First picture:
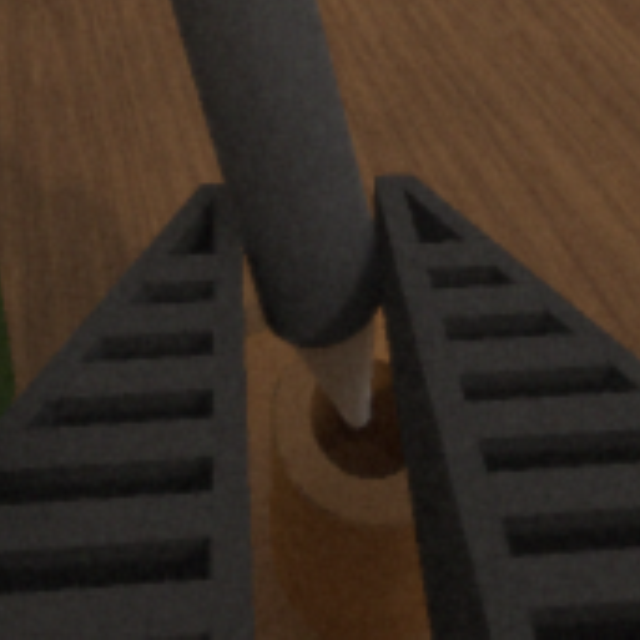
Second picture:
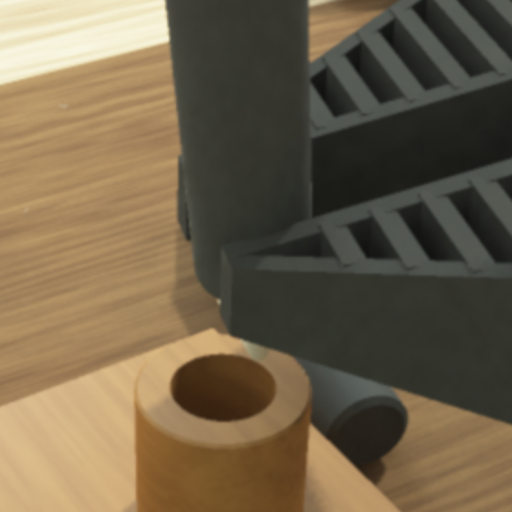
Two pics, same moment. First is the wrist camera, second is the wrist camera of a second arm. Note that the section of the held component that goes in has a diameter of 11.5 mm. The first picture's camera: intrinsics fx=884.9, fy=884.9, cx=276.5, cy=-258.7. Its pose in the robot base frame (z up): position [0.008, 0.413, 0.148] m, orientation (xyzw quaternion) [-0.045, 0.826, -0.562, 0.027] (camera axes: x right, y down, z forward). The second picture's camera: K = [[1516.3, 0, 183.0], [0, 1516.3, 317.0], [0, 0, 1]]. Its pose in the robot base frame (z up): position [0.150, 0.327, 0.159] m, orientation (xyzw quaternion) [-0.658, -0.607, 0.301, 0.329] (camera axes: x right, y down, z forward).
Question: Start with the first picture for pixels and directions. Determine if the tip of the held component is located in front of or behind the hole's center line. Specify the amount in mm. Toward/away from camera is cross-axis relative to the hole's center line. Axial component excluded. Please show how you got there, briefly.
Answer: The first picture: bottom at (357, 417), hole at (366, 414)
The second picture: bottom at (258, 353), hole at (223, 386)
Let g be the gap along the axis, d the offset away from the first picture's camera, and s the offset to the right in the first picture
s ≈ -1.0 mm
In the first picture it looks -0.4 mm out along the axis: 0.52 g + 0.85 d + 0.01 s = -0.4
In the second picture it looks 4.3 mm out along the axis: 0.77 g - 0.04 d + 0.64 s = 4.3
Solving: g = 6.2 mm, d = -4.2 mm
Answer: 4.2 mm in front

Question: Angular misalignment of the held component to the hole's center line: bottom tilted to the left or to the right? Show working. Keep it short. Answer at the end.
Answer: Bottom at (357, 417)
50 mm back along its center line: (250, 22)
If it were straight, that would be at (380, 53)
The difference has a component of 135.8 px to the left
At about 10.74 px/mm, that's 135.8 / 10.74 = 12.6 mm
Its rear end leans asin(12.6 / 50) = 15° that way, so its bottom points to the right
Answer: right

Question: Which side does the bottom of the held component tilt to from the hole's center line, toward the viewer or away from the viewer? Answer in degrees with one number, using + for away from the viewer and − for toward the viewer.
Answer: -5

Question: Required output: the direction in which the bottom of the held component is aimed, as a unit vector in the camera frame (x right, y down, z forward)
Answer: [0.23, 0.94, 0.24]

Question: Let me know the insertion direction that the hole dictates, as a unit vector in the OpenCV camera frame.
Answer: [-0.01, 0.93, 0.37]

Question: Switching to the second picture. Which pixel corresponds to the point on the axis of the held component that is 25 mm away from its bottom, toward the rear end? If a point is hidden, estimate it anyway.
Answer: (250, 217)

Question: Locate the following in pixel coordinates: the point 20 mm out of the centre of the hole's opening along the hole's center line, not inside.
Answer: (226, 256)

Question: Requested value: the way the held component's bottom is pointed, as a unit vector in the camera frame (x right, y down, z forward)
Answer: [0.08, 0.62, 0.78]

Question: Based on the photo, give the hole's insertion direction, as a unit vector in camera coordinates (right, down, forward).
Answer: [0.00, 0.80, 0.60]

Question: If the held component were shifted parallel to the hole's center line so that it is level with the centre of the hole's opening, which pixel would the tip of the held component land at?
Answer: (257, 391)

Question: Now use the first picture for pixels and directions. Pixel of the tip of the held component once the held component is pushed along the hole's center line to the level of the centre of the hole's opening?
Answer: (355, 452)

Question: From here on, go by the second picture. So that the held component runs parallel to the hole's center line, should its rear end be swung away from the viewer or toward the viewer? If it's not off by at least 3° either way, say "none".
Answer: away

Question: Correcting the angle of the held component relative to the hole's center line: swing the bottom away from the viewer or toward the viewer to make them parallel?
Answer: toward
